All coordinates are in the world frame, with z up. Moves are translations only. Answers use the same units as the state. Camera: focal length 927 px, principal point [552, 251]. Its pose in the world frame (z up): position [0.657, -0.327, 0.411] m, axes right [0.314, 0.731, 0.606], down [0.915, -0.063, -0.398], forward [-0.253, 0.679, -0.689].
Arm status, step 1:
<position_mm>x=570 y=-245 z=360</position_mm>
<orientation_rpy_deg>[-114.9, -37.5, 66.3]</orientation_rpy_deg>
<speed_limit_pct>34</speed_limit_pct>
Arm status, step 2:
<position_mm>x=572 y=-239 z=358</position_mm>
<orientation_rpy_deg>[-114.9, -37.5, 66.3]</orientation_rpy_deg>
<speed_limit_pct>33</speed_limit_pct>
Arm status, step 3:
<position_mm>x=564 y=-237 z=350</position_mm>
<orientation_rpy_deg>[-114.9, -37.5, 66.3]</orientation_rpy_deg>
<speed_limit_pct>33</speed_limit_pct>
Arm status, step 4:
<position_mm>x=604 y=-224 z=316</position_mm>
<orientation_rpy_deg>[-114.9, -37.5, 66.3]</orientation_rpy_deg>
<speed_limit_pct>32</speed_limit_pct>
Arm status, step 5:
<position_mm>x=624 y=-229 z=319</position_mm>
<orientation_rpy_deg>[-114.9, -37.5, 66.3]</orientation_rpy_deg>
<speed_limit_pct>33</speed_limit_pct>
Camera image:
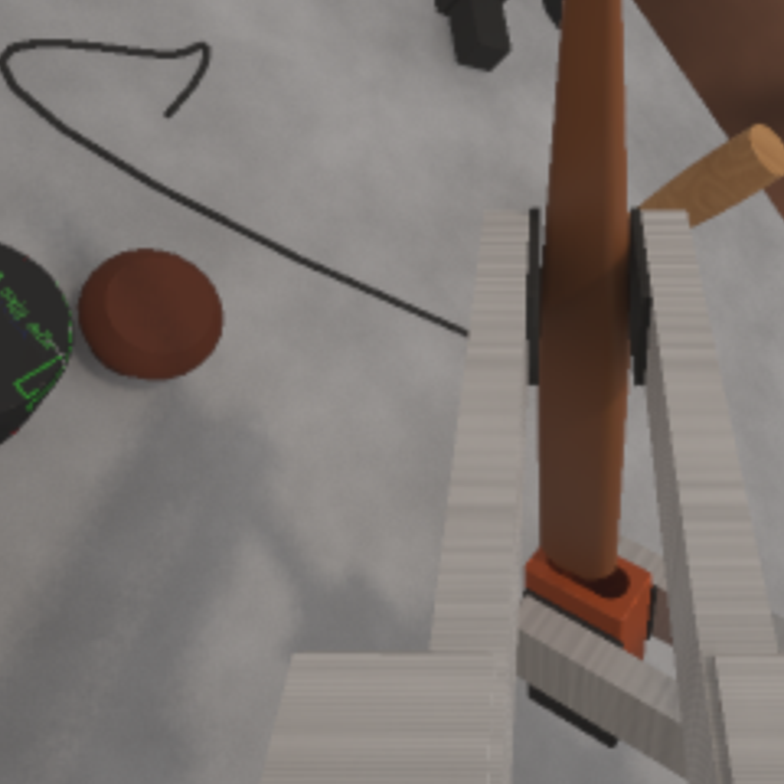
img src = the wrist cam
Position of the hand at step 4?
x=604 y=-224 z=316

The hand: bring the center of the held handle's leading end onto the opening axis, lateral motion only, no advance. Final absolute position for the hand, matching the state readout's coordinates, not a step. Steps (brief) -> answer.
Now at x=624 y=-229 z=319
Move by x=1 y=1 z=1
x: 624 + 1 = 625
y: -229 + 1 = -228
z: 319 + 1 = 320
Answer: x=625 y=-228 z=320

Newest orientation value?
[-114.9, -37.5, 66.3]

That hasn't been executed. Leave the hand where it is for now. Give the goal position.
x=624 y=-229 z=319
